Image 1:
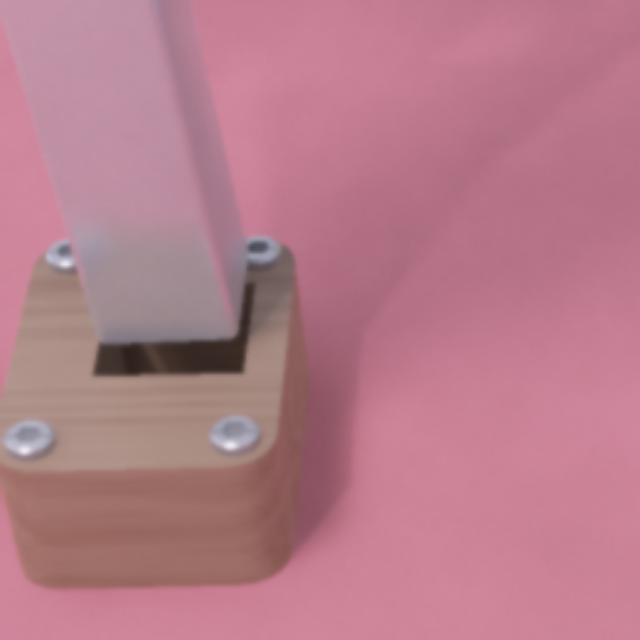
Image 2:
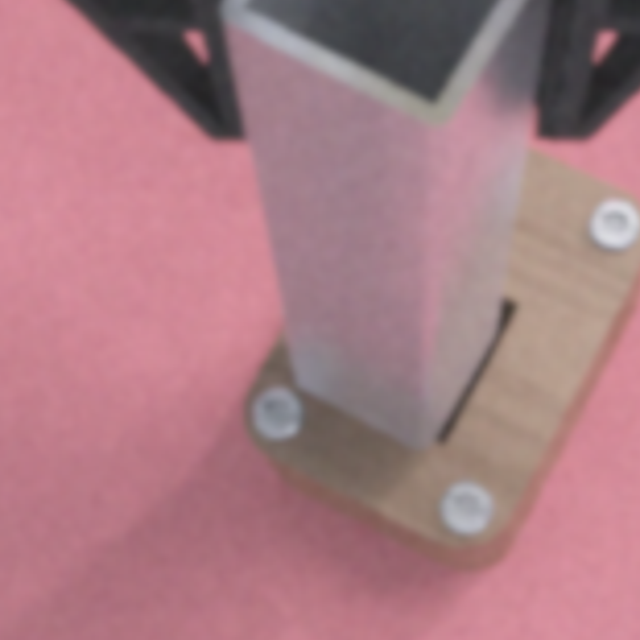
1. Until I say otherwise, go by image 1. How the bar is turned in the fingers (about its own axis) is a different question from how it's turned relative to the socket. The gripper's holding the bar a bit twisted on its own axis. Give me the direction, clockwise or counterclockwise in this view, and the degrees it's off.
Clockwise, 29.4°

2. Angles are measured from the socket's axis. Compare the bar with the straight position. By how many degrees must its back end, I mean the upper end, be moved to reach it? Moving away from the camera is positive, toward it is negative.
+4.7°

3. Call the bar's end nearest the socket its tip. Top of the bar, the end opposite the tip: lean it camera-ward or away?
Away

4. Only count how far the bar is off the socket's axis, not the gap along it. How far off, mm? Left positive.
-0.7 mm

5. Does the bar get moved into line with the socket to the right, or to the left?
left

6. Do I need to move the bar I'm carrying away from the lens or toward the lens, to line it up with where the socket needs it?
I need to move it toward the lens.

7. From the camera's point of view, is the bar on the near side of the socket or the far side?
The far side.

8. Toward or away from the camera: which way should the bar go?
Toward the camera

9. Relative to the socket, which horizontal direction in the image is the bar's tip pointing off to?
Right

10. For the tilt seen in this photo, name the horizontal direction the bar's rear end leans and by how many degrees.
Left, 4.0°
